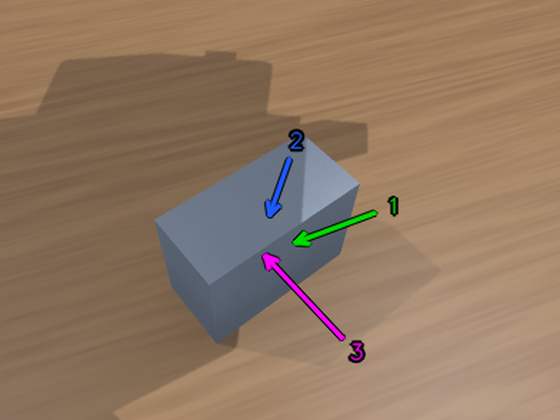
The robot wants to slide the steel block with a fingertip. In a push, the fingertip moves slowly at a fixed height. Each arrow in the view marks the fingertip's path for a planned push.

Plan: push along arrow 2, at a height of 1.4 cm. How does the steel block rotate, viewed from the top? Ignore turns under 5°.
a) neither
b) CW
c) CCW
b
